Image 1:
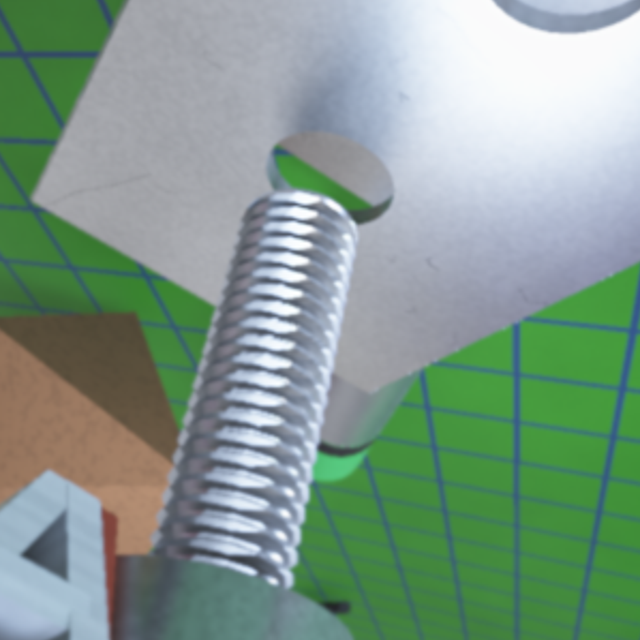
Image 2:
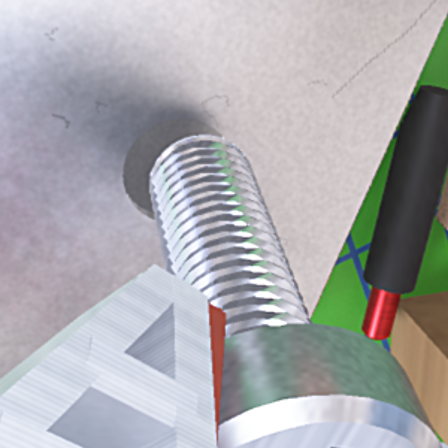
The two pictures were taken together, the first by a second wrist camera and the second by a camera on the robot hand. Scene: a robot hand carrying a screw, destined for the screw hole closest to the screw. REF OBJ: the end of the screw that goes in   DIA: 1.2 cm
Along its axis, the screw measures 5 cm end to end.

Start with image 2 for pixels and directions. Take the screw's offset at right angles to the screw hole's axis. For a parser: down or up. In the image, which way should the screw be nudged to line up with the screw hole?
down

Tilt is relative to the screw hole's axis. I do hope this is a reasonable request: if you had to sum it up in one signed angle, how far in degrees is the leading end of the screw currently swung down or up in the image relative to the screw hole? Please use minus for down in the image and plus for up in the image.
+7°

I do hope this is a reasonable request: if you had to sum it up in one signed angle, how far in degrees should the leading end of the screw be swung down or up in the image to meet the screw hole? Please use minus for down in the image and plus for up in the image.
-7°

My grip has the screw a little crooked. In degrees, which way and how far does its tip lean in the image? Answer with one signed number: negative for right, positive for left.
-7°

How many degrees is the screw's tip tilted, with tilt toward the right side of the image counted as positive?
7°

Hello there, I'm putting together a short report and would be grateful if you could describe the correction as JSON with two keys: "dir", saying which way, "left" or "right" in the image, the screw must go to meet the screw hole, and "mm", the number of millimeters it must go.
{"dir": "left", "mm": 1.3}

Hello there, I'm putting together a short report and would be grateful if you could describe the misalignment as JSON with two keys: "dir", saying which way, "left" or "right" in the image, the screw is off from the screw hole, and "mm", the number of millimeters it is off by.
{"dir": "right", "mm": 1.3}

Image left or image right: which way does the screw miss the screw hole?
Image right
